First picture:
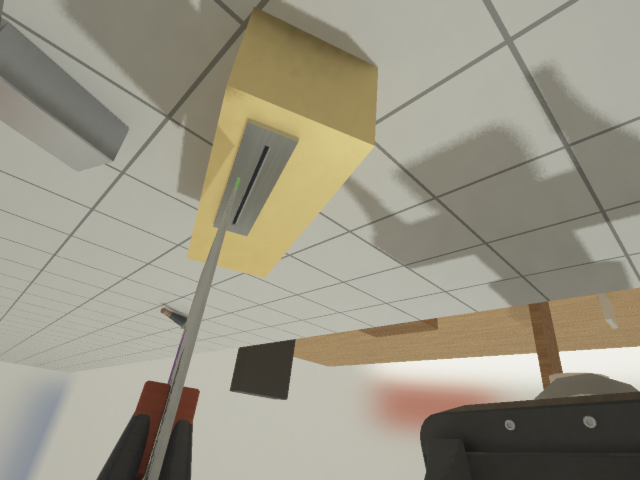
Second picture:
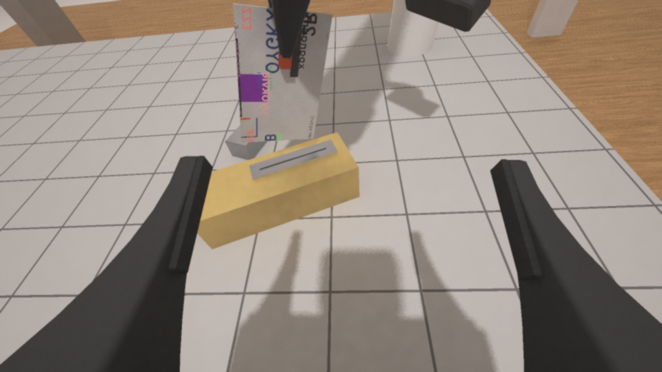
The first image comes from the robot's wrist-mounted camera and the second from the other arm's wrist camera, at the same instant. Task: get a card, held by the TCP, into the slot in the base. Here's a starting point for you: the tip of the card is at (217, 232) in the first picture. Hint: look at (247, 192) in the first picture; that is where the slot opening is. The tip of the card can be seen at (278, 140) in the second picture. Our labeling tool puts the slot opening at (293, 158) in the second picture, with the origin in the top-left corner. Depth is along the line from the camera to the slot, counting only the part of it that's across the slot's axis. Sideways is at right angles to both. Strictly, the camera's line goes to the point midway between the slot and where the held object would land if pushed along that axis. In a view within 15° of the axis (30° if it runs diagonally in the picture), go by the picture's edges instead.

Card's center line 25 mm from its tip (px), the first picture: (201, 289)
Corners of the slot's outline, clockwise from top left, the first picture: (264, 148), (268, 149), (235, 224), (232, 223)
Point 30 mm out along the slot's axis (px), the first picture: (229, 265)
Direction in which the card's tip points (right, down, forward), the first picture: [0.00, -0.72, 0.70]
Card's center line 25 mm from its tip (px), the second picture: (280, 110)
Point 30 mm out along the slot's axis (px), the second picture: (285, 128)
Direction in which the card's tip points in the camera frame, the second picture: [-0.17, 0.71, 0.68]
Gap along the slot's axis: 16.2 mm
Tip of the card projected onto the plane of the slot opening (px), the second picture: (283, 155)
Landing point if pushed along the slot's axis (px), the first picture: (228, 196)
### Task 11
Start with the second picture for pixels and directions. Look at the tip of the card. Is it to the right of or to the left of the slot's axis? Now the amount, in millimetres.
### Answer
Left, 6.7 mm
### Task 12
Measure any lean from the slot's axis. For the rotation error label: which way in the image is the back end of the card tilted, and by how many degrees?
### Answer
Right, 17°
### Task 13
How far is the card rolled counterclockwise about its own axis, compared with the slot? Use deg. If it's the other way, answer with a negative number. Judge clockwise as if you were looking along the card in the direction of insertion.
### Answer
-1
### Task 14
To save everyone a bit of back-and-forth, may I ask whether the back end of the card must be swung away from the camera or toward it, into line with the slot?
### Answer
Toward
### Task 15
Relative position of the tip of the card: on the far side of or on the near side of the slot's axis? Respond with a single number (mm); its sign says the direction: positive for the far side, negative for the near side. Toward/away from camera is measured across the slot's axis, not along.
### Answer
5.7
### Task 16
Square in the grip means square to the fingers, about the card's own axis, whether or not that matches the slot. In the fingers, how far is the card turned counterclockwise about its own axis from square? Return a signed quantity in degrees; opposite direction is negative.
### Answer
0
